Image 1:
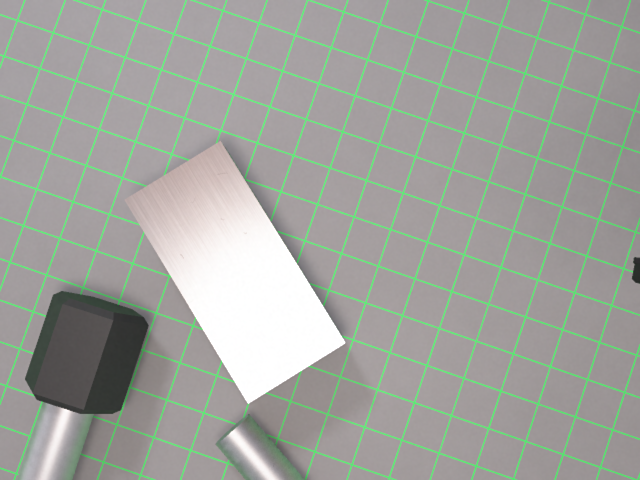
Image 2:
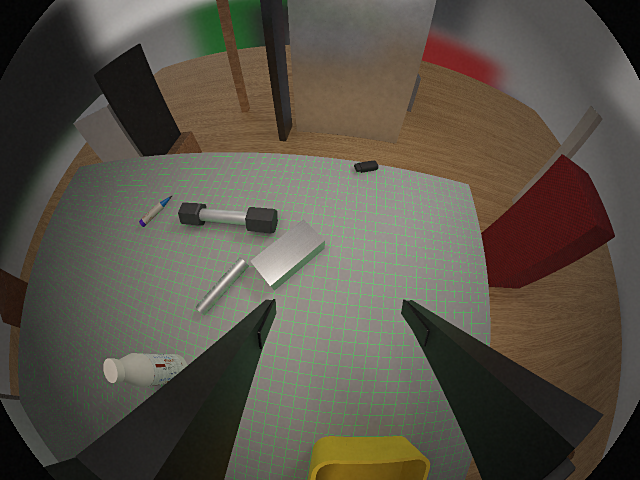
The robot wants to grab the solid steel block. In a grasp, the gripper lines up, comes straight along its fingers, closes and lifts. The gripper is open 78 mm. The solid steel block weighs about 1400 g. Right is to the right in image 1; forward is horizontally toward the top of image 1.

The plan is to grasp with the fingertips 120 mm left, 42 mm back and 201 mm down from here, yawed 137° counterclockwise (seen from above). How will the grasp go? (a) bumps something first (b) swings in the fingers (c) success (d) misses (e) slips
c
